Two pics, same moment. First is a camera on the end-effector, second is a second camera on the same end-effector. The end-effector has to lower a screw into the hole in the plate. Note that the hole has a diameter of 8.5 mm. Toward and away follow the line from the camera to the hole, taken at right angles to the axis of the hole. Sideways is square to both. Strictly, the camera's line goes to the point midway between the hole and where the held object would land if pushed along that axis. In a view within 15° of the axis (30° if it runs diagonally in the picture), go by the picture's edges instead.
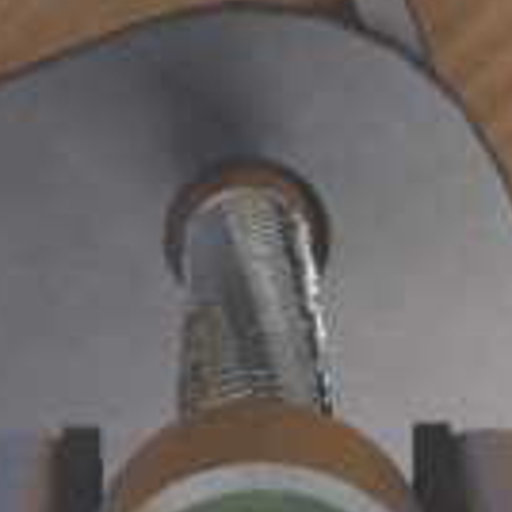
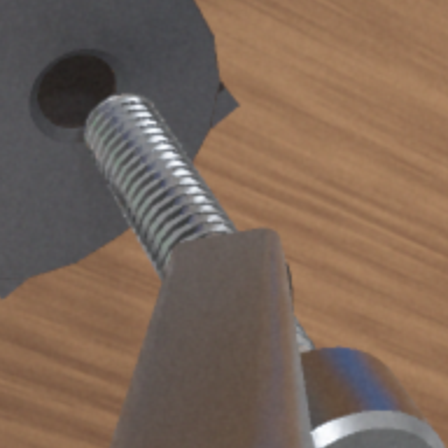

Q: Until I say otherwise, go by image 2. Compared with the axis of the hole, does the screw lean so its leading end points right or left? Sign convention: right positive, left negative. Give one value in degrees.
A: 0
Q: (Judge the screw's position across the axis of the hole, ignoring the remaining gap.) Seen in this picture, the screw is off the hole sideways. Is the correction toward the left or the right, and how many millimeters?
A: Toward the left, 1.9 mm
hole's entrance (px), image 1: [247, 238]
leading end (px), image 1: [247, 246]
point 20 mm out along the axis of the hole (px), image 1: [251, 342]
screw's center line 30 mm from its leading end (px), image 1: [254, 425]
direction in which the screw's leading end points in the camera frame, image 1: [0.04, -0.12, 0.99]
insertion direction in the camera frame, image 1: [0.04, -0.12, 0.99]
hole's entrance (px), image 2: [80, 96]
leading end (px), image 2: [120, 126]
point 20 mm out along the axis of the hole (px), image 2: [140, 198]
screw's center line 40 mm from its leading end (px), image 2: [274, 377]
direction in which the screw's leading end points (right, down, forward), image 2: [-0.32, -0.36, 0.88]
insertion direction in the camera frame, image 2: [-0.32, -0.36, 0.88]
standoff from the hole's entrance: 7.9 mm
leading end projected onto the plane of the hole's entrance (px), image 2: [97, 89]
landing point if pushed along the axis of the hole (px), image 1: [246, 209]
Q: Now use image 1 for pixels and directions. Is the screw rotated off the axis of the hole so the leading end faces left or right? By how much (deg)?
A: 0°
